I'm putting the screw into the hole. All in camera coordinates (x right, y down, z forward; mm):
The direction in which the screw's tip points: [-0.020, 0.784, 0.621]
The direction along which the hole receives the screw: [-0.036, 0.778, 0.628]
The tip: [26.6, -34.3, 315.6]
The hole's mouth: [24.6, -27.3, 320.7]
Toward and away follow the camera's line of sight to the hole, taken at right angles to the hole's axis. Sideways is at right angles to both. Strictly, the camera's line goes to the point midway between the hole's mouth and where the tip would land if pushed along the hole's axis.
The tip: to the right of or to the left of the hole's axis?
Right

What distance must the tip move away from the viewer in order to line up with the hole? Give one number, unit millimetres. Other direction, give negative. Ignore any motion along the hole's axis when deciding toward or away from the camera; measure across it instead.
-0.5

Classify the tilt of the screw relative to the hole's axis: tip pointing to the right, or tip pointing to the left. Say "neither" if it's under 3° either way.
neither

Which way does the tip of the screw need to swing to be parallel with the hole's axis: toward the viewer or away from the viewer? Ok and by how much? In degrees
0°
